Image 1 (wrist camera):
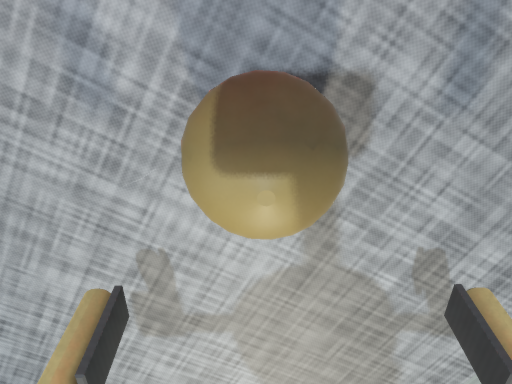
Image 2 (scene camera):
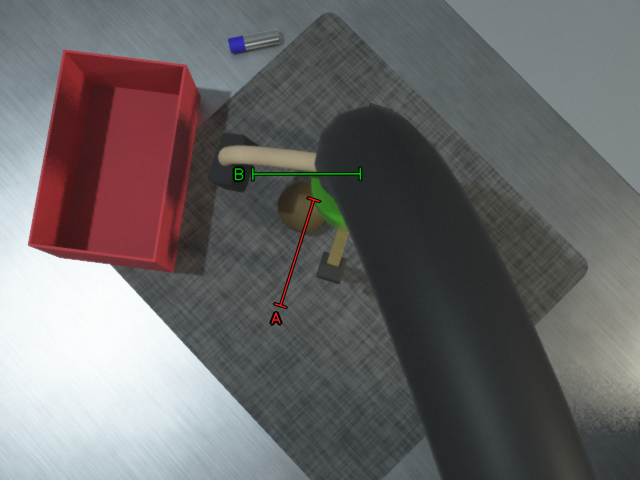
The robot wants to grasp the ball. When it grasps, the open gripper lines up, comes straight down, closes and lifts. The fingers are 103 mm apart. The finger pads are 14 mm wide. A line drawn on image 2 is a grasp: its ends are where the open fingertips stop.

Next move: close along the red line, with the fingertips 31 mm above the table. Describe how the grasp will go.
A finger hits the ball on the way in.

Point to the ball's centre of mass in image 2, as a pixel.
(303, 206)
